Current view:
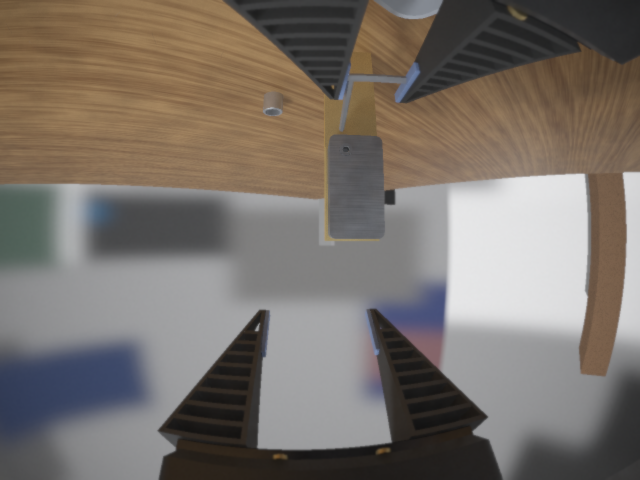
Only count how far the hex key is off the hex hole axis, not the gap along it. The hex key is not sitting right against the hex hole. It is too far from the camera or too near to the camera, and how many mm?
Too far from the camera, by 11.6 mm.

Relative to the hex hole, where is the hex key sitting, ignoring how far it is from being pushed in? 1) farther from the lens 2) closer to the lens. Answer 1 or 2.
1

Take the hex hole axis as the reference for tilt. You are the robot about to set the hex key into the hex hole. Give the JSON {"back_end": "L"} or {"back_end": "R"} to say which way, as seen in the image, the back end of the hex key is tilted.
{"back_end": "L"}

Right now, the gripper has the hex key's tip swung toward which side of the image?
Right

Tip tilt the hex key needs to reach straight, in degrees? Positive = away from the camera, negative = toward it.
-3°

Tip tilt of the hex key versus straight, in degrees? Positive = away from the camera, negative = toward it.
+3°

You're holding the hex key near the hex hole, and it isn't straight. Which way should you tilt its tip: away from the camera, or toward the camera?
toward

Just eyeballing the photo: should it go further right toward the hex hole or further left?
It should go further right.

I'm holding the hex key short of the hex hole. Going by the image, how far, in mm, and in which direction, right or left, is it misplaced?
6.9 mm, left
